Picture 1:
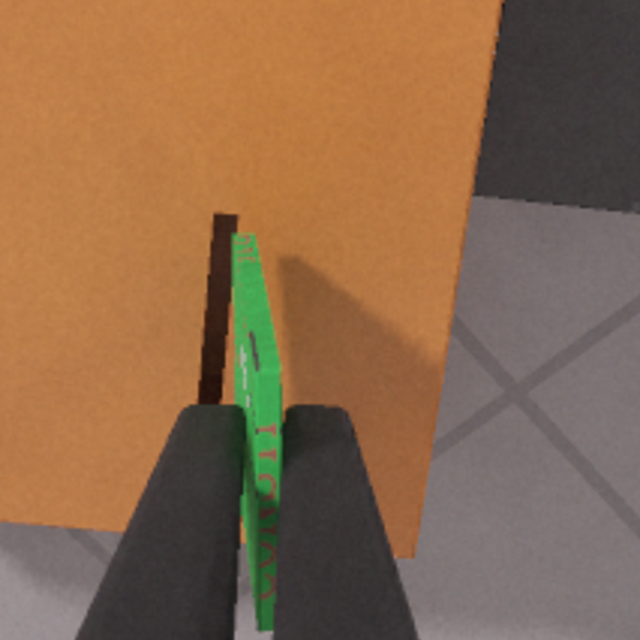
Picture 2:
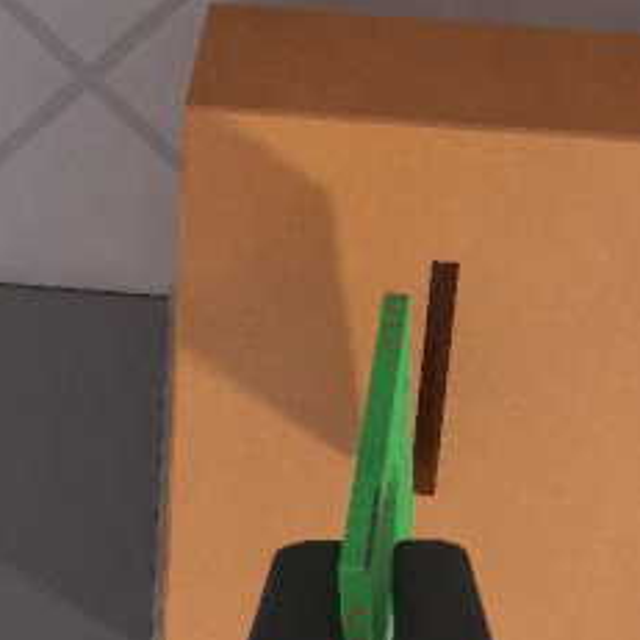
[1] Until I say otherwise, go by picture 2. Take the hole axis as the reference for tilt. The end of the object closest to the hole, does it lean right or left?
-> It leans right.
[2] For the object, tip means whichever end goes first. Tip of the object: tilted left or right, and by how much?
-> Right by 6°
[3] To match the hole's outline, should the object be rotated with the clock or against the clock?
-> with
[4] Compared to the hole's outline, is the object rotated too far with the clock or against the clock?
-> against
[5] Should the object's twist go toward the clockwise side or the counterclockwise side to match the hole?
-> clockwise
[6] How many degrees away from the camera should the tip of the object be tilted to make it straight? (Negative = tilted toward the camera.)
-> 5°
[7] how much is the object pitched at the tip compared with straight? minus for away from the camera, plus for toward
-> +5°
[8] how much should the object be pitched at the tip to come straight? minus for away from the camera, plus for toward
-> -5°
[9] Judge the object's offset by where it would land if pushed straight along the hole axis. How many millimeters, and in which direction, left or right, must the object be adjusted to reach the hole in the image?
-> 3.0 mm, right
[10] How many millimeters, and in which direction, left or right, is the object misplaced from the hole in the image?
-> 3.0 mm, left
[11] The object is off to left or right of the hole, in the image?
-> Left
